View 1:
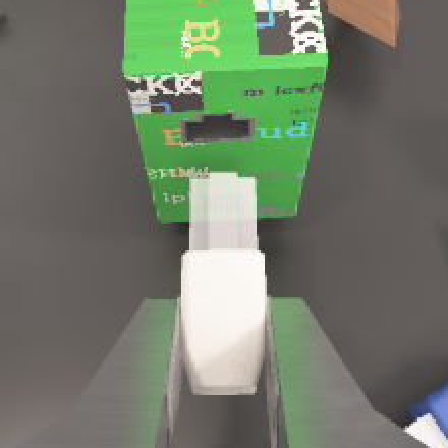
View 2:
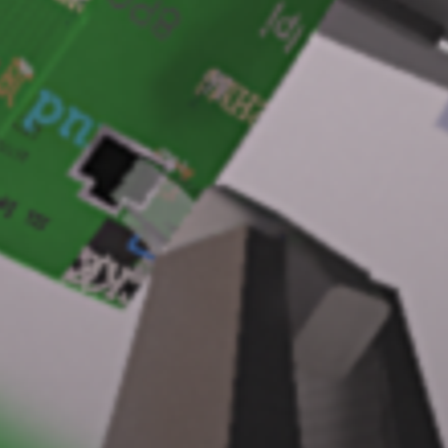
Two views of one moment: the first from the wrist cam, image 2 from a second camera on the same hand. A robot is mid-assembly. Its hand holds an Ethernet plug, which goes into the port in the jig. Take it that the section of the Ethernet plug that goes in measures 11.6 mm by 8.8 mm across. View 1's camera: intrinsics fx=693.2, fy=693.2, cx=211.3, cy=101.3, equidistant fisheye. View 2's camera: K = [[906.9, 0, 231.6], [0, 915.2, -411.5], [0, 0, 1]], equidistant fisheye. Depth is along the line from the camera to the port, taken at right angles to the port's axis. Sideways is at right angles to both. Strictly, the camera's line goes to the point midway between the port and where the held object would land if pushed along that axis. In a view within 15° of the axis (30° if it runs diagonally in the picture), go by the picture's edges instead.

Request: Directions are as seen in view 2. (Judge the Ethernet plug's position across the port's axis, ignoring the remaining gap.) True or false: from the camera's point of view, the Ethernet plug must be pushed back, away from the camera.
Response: True
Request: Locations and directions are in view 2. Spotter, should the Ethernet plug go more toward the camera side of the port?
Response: No
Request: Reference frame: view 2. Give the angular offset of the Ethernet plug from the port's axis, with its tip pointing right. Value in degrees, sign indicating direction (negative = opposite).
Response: -0.6
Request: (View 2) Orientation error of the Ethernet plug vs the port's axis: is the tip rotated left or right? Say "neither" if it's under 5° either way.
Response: neither
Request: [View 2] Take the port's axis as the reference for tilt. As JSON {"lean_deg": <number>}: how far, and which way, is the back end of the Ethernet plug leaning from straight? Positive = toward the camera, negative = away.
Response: {"lean_deg": -2.3}
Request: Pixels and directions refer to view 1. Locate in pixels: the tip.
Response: (223, 184)
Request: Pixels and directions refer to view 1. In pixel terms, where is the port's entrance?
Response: (217, 130)
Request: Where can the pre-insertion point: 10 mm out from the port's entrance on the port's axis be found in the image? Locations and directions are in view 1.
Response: (219, 177)
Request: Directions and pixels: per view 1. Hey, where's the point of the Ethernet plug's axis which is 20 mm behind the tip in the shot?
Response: (223, 289)
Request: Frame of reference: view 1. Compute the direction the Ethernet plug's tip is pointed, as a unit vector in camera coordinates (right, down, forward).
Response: [0.01, -0.85, 0.53]
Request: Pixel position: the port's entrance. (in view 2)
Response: (122, 170)
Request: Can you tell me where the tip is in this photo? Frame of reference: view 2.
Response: (158, 192)
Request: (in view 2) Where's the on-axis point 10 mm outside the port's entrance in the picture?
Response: (153, 198)
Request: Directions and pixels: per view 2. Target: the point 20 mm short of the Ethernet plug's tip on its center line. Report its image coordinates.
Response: (241, 261)
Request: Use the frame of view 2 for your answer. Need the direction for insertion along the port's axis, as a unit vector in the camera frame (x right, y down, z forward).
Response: [-0.50, 0.16, 0.85]
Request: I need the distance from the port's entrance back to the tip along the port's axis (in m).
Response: 0.0109
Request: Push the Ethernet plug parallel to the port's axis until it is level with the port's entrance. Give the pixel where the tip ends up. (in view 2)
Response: (125, 161)
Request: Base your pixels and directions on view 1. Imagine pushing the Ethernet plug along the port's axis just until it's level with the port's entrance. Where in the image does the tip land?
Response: (220, 133)
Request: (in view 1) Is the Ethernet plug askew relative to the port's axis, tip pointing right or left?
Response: right
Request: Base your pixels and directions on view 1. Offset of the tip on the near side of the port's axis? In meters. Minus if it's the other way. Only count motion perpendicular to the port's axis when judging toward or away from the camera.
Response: -0.0013
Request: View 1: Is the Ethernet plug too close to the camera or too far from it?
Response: Too far
